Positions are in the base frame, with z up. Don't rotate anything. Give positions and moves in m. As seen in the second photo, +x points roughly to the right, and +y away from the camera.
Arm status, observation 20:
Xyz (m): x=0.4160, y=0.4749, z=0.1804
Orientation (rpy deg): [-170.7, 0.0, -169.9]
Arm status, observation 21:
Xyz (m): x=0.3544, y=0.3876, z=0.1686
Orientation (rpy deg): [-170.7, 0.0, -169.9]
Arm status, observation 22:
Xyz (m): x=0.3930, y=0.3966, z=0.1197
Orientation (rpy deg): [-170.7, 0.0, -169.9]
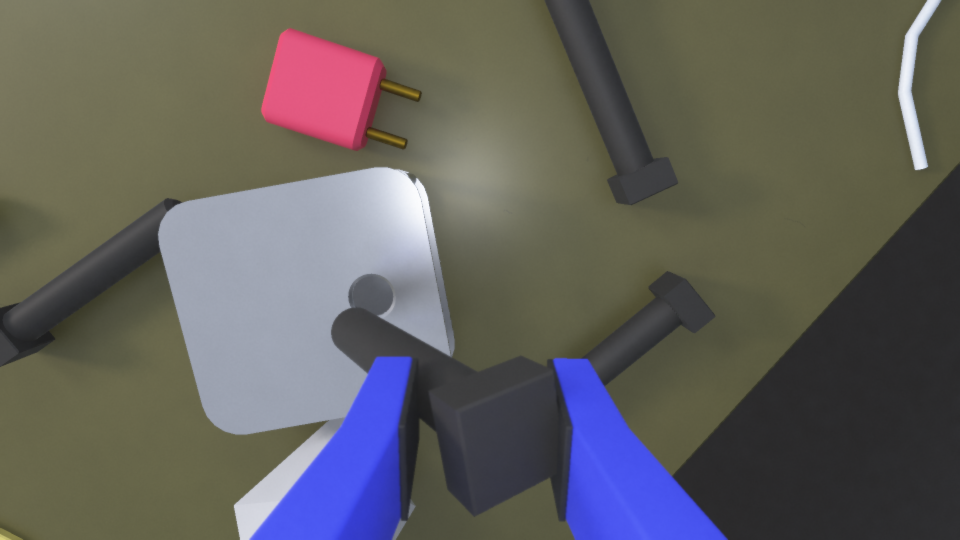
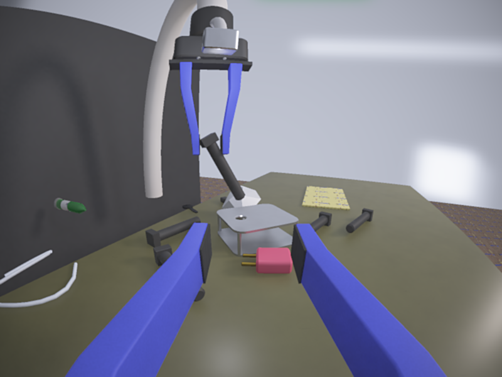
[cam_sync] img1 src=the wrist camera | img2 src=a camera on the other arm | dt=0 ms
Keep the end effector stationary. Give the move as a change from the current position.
x=0.0000, y=0.0000, z=0.0000

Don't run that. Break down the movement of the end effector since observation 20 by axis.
x=-0.0230, y=-0.0783, z=-0.0607
